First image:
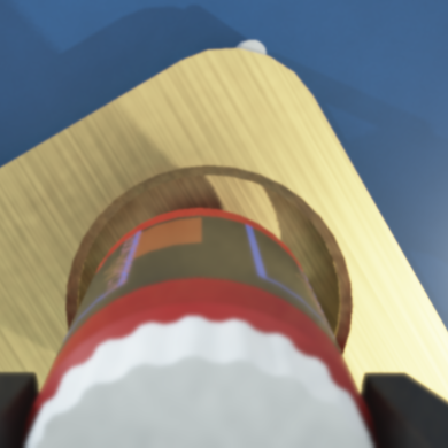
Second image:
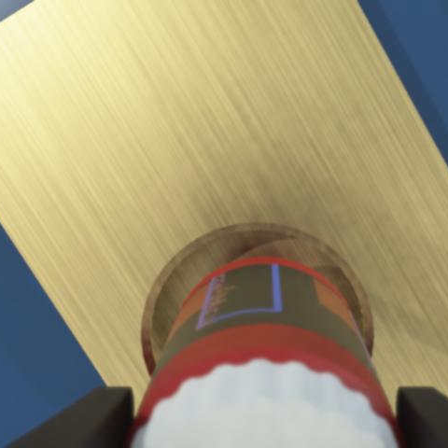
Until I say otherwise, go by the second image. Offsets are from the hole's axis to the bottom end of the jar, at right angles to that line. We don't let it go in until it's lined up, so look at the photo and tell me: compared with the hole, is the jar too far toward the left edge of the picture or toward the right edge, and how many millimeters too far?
Toward the right edge, 1.7 mm
